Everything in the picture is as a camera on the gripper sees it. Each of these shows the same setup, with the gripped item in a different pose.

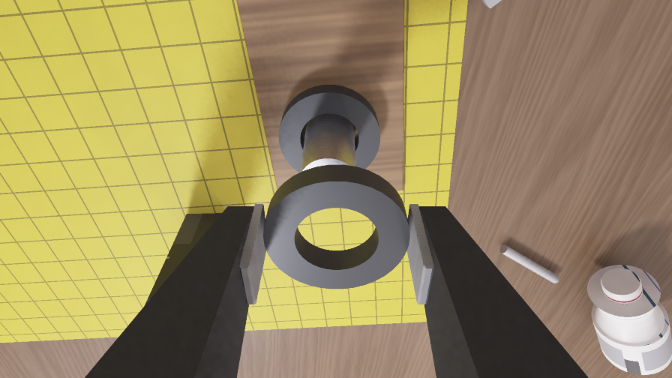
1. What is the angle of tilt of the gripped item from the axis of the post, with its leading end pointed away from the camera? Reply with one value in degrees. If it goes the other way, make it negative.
0
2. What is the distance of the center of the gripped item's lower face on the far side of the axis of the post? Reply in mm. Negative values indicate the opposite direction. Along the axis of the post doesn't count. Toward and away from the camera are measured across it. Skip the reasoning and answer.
-2.2
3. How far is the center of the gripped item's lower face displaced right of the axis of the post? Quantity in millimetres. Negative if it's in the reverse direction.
2.5
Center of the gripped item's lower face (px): (336,221)

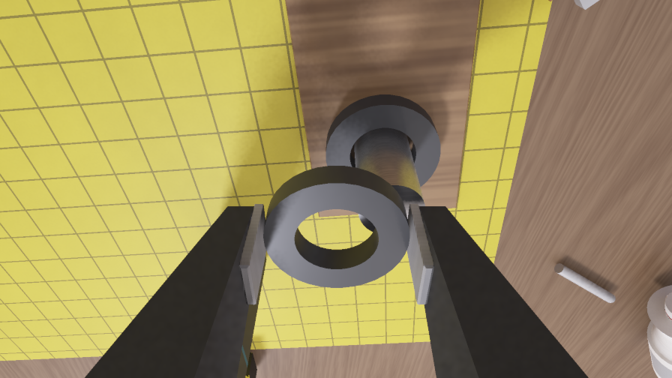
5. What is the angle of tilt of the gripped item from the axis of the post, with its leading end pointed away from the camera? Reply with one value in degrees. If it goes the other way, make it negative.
0
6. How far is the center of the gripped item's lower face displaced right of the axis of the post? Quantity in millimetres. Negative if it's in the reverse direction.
-14.9
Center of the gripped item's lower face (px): (336,221)

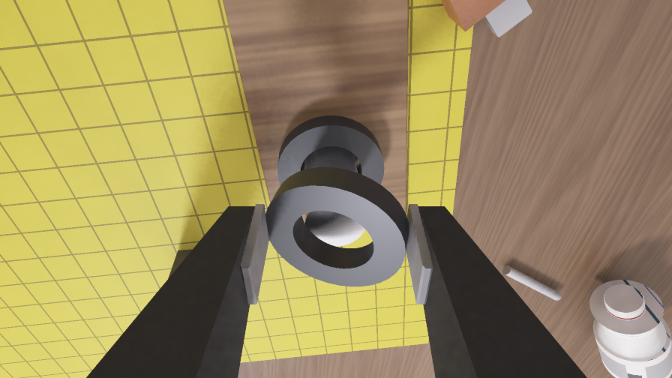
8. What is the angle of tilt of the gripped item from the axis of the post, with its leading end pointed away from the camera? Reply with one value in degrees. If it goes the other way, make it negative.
-4
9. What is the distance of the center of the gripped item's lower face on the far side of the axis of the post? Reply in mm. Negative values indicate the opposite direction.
-7.7
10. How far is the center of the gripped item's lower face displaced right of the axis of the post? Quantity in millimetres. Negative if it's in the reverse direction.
1.2
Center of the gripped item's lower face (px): (339,221)

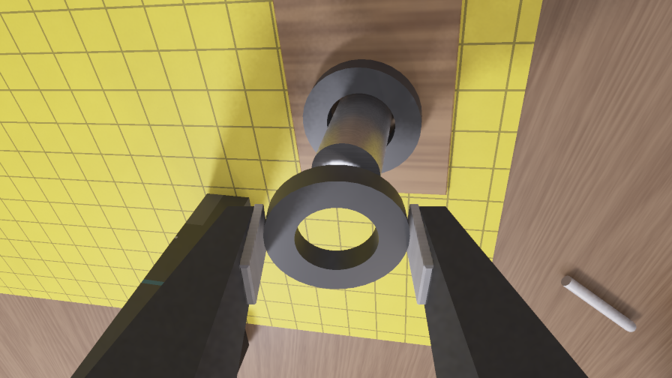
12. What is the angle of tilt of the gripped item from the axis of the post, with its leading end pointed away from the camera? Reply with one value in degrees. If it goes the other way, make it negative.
3
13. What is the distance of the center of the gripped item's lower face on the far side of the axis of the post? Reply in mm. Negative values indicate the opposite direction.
12.3
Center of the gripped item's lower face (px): (336,221)

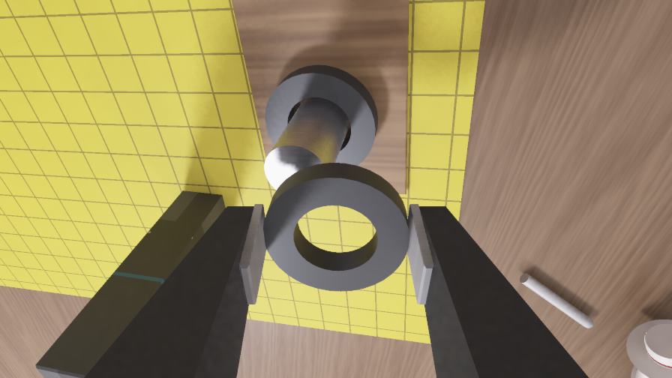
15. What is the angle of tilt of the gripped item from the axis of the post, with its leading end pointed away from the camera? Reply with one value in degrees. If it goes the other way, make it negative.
6
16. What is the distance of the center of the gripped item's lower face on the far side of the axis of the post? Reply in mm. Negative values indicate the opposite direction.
3.7
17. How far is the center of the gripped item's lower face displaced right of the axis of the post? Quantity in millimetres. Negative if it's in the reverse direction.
15.3
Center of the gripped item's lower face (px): (337,222)

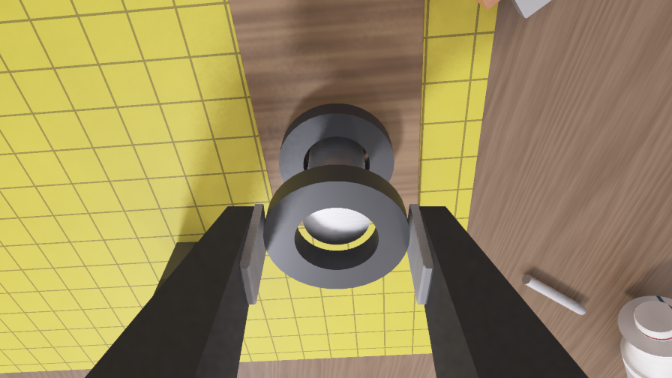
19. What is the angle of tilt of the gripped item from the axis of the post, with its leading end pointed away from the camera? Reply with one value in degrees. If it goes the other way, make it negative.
0
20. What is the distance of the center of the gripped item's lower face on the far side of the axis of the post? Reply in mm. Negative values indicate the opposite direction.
0.0
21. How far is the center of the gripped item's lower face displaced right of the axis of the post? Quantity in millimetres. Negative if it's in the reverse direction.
0.0
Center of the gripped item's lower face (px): (336,221)

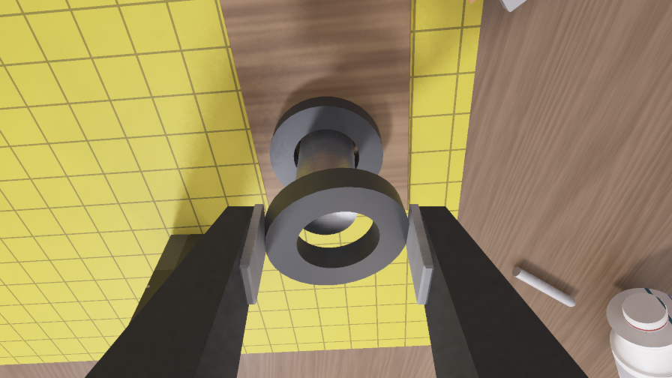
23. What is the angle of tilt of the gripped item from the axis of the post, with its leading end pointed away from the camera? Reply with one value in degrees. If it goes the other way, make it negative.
-5
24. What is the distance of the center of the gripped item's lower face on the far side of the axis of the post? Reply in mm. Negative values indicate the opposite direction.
0.4
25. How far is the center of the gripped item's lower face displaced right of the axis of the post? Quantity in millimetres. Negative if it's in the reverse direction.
2.8
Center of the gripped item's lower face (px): (334,221)

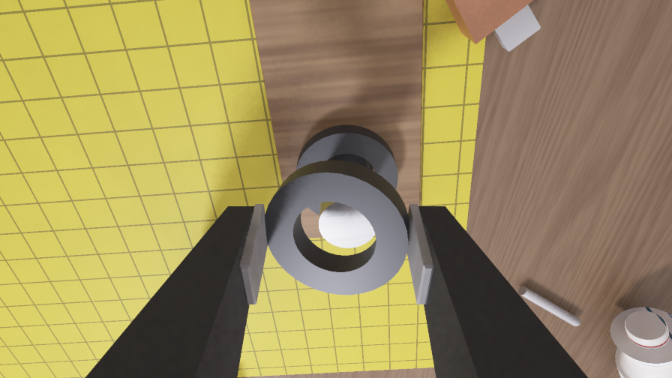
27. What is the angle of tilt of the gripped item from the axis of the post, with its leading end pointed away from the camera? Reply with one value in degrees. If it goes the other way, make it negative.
3
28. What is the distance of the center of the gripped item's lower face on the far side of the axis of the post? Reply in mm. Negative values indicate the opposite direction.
-9.5
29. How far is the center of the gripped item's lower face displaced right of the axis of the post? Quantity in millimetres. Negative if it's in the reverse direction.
-2.5
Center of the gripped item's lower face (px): (339,222)
